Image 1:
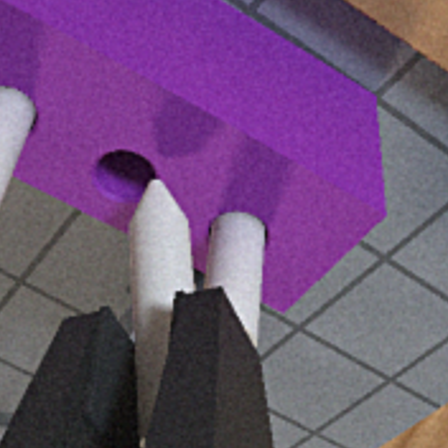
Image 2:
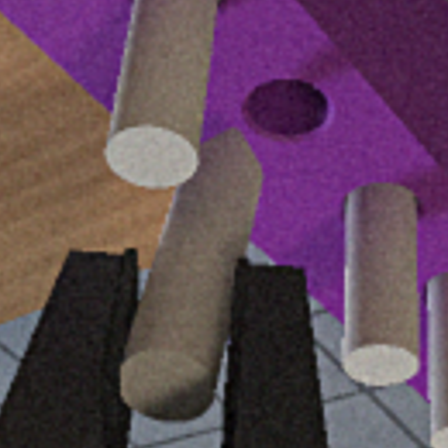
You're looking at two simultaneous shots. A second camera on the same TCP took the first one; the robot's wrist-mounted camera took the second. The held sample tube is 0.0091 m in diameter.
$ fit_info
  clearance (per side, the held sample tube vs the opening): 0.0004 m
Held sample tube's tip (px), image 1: x=155, y=184
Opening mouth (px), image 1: x=124, y=177
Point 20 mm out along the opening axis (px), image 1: x=103, y=261
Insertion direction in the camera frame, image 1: [0.06, -0.71, 0.70]
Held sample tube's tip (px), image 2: x=233, y=136
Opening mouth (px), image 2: x=288, y=111
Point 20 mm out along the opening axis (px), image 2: x=279, y=243
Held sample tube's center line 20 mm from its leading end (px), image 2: x=206, y=235
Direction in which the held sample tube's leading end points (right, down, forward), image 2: [0.11, -0.59, 0.80]
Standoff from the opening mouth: 4.4 mm
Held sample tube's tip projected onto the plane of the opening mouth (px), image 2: x=236, y=109
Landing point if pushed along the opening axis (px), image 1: x=159, y=167

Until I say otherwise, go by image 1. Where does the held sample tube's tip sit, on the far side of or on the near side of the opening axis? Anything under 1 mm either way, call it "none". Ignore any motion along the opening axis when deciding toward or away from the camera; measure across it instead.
Near side

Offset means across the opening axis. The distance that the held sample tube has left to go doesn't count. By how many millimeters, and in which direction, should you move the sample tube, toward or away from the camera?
3.6 mm away from the camera

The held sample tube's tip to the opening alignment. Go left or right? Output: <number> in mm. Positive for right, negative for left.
-5.1

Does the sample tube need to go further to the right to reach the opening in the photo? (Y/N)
N

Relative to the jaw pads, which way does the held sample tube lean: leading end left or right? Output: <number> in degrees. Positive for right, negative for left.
-5

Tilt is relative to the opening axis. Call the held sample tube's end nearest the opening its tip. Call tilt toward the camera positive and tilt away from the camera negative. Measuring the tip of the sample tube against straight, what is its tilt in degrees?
+11°

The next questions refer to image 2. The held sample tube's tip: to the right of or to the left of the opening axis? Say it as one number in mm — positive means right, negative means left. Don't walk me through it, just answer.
-6.2

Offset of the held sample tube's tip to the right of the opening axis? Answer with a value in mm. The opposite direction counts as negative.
-6.2
